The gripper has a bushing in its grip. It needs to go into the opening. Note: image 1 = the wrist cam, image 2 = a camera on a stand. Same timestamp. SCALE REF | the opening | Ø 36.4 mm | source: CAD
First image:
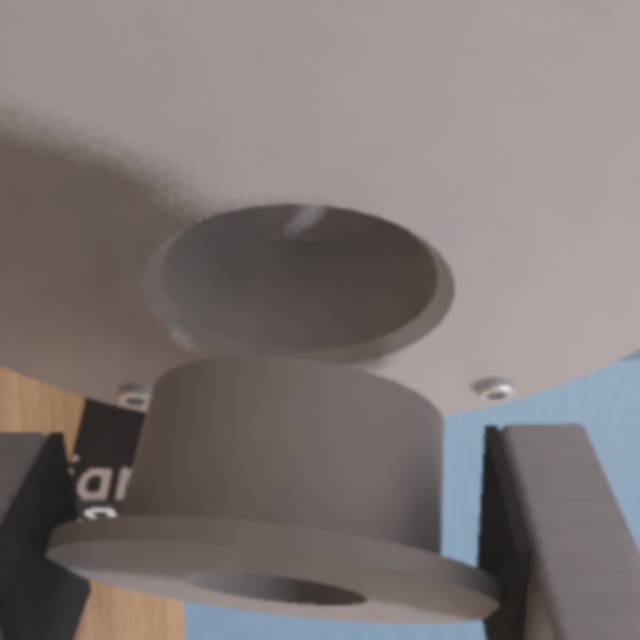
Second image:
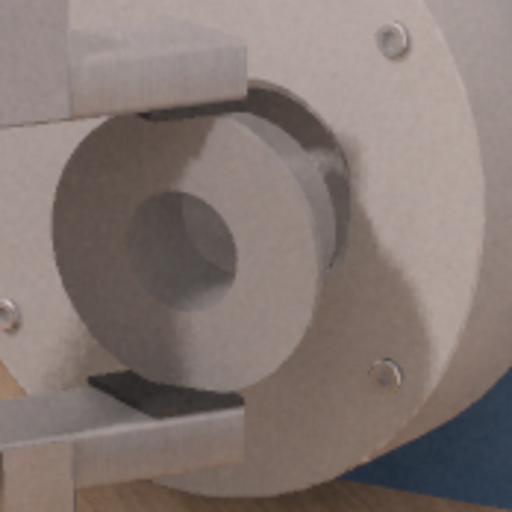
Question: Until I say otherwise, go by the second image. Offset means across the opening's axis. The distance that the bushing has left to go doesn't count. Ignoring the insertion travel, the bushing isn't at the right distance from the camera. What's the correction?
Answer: Move it farther from the camera.
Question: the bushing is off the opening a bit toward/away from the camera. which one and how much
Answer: toward, 5 mm
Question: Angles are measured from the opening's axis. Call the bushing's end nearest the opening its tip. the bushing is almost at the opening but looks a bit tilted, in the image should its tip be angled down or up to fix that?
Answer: its tip should be angled down.
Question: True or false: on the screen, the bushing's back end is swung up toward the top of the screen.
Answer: False
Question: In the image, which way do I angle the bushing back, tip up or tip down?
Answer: Tip down
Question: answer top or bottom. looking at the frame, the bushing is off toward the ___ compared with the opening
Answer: bottom
